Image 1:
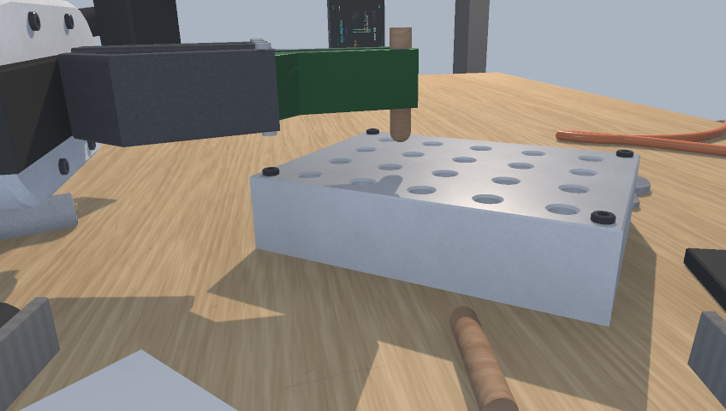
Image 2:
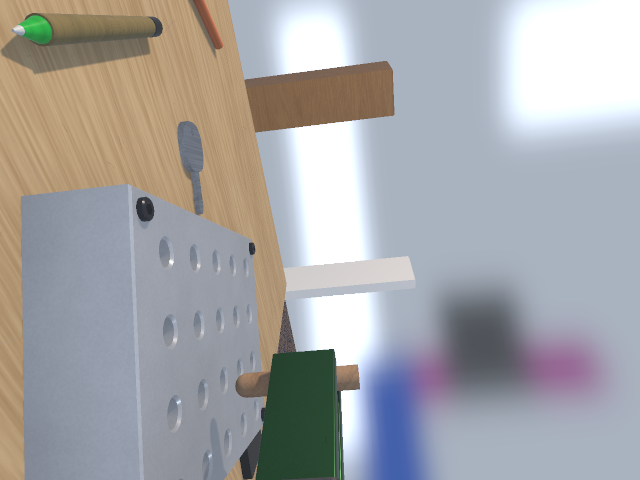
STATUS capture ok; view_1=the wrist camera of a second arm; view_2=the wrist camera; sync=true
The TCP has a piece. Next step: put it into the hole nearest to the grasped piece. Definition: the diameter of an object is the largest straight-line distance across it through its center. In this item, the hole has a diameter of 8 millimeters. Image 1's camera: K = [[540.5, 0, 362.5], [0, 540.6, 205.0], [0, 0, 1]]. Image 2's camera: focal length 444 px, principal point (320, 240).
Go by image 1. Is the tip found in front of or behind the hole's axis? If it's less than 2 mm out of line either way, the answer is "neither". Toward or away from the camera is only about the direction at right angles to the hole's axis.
neither

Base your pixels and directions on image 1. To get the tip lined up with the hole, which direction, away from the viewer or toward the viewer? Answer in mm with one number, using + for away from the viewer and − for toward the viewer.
0.6

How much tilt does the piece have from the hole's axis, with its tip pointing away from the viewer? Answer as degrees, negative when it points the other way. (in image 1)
0.0

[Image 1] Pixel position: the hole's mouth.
(389, 166)

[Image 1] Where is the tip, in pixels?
(400, 141)

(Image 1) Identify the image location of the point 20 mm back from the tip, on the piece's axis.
(400, 86)

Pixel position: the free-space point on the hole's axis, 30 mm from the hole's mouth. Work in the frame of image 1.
(389, 85)

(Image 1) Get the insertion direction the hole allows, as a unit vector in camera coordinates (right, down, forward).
[0.02, 0.95, 0.32]

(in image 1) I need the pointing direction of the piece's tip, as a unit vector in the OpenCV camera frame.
[0.02, 0.95, 0.32]

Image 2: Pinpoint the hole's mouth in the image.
(203, 394)

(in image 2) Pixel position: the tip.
(235, 386)

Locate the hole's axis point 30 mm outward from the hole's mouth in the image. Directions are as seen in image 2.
(296, 387)

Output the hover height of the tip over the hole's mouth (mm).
9.7 mm

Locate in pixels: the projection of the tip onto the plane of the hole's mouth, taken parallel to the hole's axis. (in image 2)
(207, 388)

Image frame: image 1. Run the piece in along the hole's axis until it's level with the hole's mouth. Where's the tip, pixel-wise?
(400, 167)

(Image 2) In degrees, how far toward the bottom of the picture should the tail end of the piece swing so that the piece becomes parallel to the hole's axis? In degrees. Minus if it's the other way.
0.0

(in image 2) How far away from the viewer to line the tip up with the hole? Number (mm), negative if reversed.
-3.4
